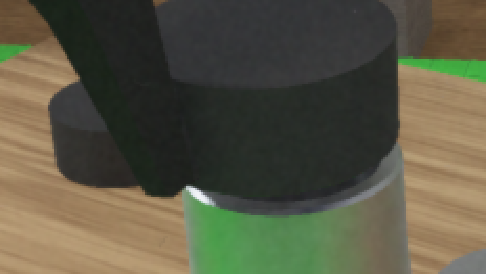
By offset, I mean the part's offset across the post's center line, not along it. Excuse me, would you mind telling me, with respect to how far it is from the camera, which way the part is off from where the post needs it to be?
Too near the camera
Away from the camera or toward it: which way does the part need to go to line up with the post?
away
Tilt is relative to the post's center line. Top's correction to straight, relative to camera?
2° away from the camera.
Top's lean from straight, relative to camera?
2° toward the camera.
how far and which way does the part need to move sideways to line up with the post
3 mm right
